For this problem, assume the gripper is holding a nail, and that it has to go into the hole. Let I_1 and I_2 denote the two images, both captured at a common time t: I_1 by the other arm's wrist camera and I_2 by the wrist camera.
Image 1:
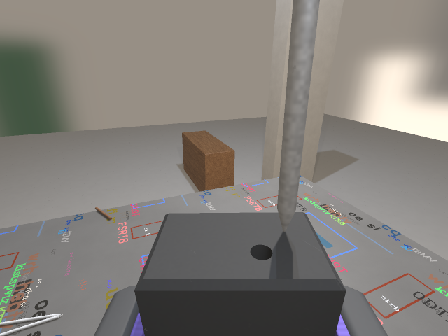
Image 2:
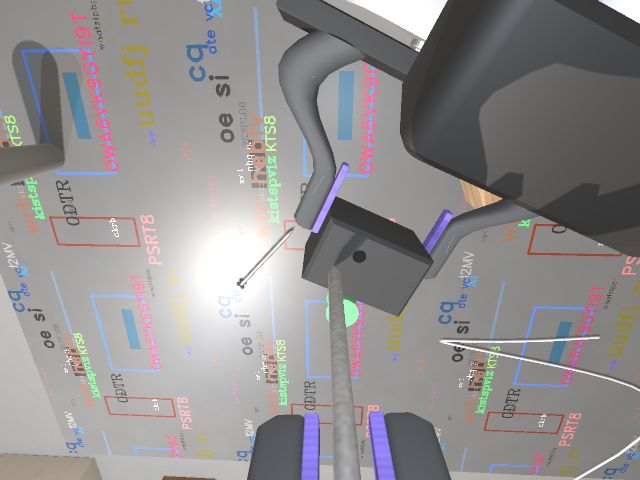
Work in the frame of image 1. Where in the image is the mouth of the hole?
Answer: (261, 252)
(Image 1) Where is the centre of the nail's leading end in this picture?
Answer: (284, 230)
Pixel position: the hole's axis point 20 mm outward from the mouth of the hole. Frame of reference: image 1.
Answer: (266, 153)
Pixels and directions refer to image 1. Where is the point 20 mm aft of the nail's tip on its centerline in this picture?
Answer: (292, 140)
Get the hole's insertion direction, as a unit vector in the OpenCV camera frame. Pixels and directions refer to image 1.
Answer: [0.02, 0.92, 0.40]
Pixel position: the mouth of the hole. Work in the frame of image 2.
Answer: (359, 256)
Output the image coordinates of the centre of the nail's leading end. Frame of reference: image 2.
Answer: (333, 266)
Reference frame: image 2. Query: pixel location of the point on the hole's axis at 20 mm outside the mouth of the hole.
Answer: (367, 290)
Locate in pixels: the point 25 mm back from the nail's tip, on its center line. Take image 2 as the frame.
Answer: (336, 312)
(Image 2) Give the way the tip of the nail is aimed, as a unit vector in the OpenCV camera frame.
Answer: [0.02, -0.38, 0.92]
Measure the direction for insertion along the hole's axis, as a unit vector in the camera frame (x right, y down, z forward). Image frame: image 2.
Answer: [0.02, -0.38, 0.92]
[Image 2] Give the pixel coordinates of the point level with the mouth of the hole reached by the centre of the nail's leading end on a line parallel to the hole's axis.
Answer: (333, 266)
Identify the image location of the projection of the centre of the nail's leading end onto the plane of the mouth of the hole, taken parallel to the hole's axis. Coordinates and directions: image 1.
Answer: (284, 231)
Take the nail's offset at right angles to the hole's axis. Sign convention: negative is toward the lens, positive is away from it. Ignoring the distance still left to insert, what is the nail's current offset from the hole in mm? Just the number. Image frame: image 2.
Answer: 2
